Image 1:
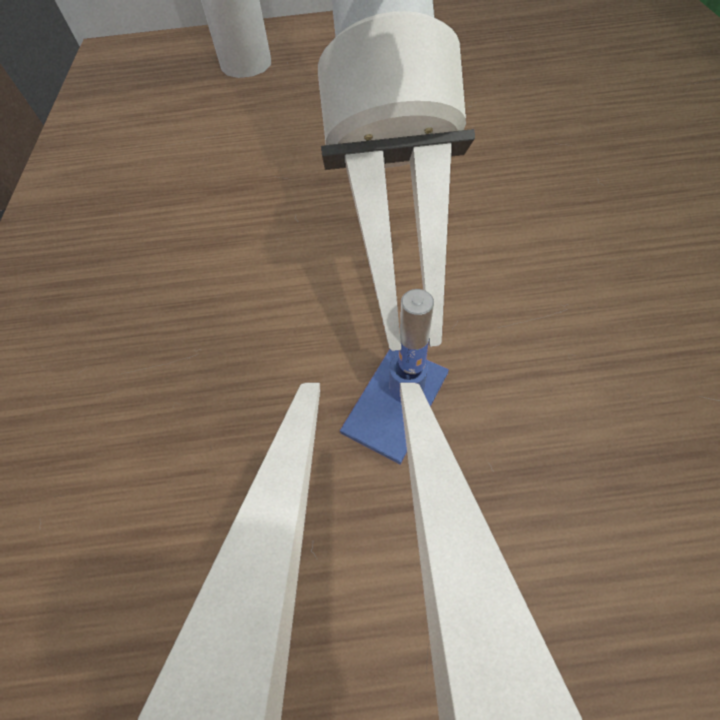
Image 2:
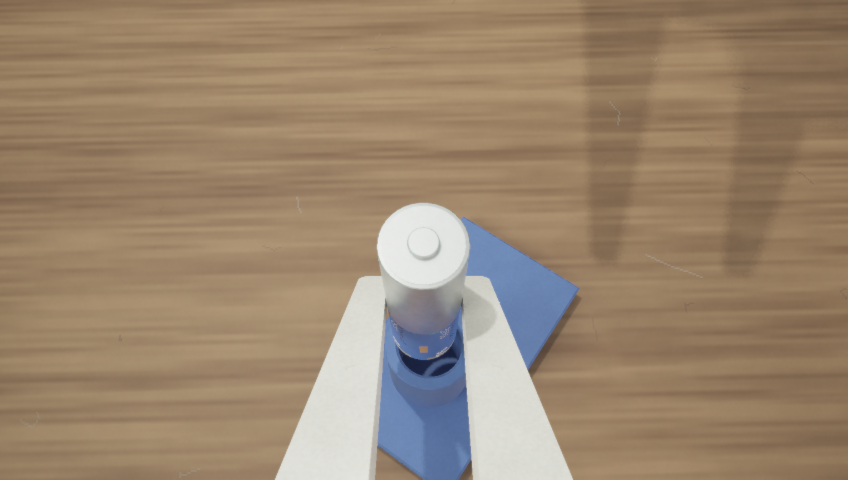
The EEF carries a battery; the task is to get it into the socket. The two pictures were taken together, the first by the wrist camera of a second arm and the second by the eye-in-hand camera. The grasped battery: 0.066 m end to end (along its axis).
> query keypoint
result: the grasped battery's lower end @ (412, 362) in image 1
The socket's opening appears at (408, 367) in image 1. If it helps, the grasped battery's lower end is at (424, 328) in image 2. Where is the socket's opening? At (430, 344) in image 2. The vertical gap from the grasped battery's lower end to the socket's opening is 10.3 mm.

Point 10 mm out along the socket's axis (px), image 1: (409, 360)
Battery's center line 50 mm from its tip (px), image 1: (416, 317)
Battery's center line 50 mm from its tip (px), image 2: (423, 269)
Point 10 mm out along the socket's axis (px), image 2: (430, 335)
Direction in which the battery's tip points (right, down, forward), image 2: [0.00, 0.37, 0.93]
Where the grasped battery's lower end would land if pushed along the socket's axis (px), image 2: (424, 337)
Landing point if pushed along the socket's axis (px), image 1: (411, 369)

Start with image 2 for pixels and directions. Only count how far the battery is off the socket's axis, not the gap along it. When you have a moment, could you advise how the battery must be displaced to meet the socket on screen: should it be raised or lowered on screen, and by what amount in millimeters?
Lowered, 2.0 mm

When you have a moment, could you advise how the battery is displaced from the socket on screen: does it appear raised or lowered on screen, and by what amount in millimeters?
Raised, 2.0 mm

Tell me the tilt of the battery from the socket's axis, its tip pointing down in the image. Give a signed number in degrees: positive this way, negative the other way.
-1
